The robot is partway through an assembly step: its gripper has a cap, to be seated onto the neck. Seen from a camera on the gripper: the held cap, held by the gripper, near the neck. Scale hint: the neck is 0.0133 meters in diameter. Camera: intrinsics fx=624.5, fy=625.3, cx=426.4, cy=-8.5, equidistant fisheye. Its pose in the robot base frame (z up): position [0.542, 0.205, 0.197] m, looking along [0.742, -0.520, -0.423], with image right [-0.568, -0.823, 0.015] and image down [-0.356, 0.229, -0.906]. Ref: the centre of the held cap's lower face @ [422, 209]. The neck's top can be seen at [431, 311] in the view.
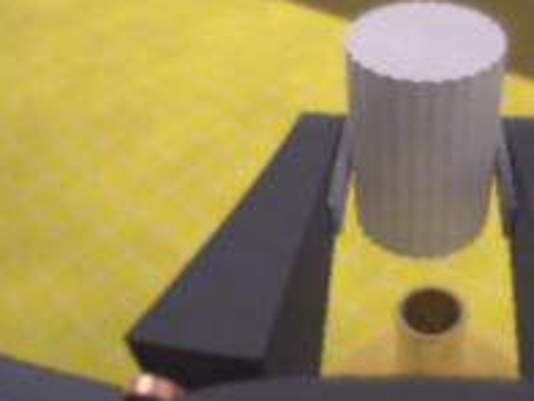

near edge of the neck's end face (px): [430, 341]
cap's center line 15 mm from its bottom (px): [423, 130]
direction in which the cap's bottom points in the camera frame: [-0.02, 0.90, 0.43]
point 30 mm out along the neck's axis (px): [435, 193]
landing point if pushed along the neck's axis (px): [420, 320]
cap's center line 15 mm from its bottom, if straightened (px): [423, 130]
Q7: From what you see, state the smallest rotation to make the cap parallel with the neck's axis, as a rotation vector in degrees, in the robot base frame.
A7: [0, 0, 0]
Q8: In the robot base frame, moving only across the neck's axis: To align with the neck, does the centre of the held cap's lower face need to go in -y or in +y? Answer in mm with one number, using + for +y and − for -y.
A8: -2.8
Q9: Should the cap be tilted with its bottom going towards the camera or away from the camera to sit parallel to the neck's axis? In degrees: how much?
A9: 0 deg
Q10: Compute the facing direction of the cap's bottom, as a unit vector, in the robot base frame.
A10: [0.00, 0.00, -1.00]
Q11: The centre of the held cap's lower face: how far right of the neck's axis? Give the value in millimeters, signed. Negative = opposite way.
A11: -1.8
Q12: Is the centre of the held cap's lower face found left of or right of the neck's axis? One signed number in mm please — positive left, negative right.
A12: 1.8
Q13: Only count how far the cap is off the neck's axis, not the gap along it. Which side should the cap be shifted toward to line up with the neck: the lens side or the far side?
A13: the far side
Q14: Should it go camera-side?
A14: No.
